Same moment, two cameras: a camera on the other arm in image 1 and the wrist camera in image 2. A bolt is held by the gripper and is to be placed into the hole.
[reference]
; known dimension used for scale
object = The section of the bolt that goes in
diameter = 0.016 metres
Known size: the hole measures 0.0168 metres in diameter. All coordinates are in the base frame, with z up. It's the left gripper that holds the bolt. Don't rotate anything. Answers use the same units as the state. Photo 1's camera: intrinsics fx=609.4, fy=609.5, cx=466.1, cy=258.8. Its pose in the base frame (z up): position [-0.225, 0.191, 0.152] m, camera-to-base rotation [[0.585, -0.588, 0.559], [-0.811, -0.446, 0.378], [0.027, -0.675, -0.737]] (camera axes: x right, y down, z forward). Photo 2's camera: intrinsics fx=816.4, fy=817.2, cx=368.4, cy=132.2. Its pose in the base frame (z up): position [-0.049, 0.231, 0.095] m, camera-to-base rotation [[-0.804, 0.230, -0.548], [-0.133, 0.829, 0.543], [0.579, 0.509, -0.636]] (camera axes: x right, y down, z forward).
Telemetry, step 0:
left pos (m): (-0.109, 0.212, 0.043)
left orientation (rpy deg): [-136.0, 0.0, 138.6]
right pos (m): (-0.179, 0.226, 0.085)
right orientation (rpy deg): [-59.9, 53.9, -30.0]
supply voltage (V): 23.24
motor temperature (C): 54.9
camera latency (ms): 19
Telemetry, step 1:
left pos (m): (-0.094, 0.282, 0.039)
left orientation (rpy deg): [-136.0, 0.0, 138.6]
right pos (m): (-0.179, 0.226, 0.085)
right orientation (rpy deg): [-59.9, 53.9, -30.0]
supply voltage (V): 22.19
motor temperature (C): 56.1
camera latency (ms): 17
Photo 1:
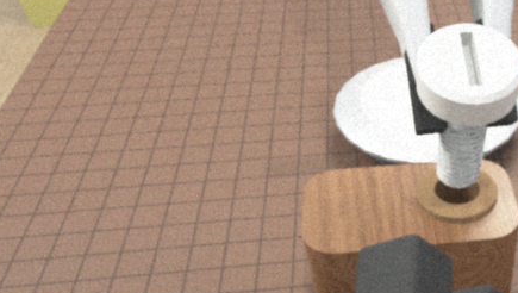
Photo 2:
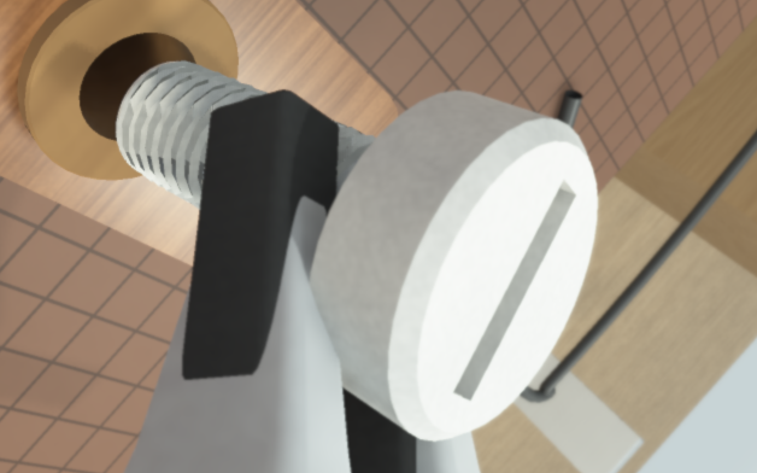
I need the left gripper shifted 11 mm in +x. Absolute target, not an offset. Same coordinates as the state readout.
(-0.083, 0.282, 0.039)
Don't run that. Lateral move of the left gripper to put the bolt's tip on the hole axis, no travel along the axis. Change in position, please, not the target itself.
(0.000, 0.000, 0.000)
